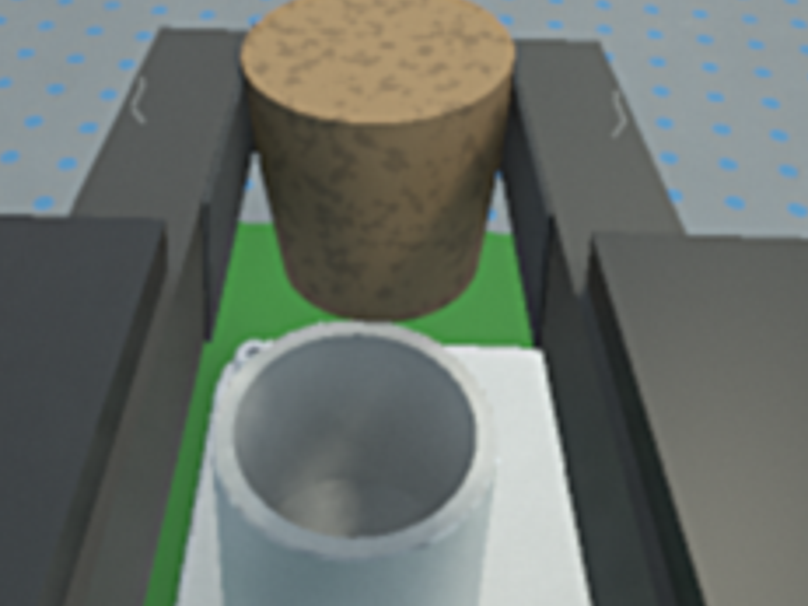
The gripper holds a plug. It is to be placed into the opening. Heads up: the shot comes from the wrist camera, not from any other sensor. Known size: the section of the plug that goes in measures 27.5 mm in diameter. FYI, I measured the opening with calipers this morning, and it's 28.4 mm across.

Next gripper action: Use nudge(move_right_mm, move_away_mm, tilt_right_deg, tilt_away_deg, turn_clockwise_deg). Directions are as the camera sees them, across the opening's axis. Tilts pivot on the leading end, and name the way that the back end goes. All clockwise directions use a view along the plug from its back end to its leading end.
nudge(-2.2, -13.8, 2, -2, 0)
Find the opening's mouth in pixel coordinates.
[355, 426]
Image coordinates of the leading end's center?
[380, 252]
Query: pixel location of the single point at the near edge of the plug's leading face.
[378, 323]
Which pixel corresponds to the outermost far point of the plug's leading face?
[382, 191]
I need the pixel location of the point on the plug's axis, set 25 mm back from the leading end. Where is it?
[378, 75]
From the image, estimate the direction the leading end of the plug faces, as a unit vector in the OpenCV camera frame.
[0.01, 0.88, 0.48]
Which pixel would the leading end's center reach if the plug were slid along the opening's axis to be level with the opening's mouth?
[377, 336]
